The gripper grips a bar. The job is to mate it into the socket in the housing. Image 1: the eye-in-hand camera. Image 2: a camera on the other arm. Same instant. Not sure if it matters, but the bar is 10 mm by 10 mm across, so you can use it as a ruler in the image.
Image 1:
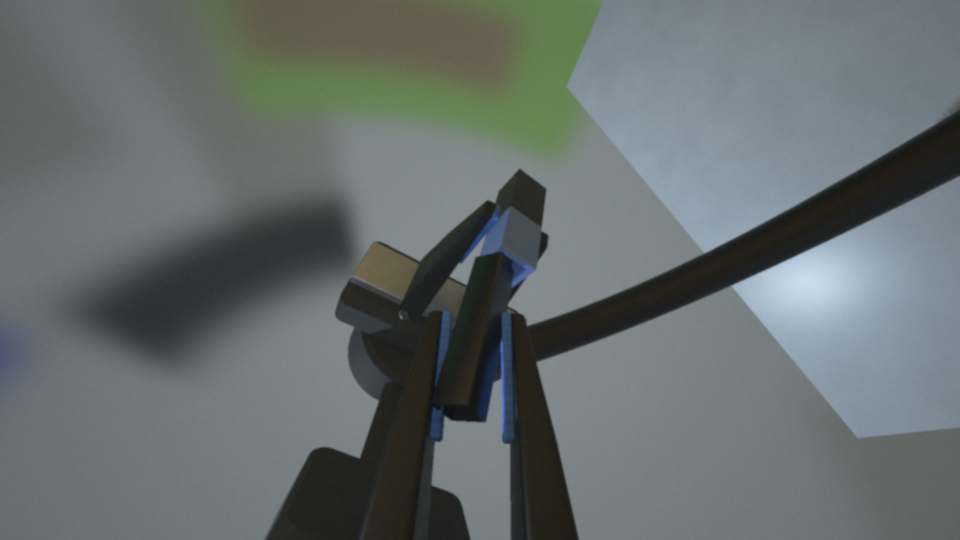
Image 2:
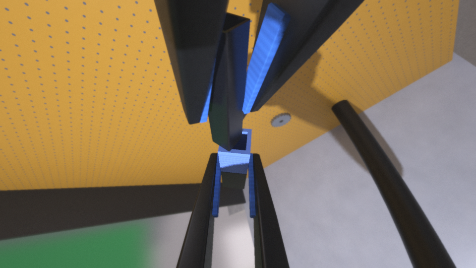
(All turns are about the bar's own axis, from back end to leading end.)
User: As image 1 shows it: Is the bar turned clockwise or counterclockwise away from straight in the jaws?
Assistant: Counterclockwise
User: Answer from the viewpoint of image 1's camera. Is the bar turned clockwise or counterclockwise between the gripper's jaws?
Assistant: Counterclockwise
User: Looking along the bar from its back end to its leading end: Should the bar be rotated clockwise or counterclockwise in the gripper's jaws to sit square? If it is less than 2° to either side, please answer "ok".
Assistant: Clockwise
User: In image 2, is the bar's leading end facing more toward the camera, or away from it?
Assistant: Away
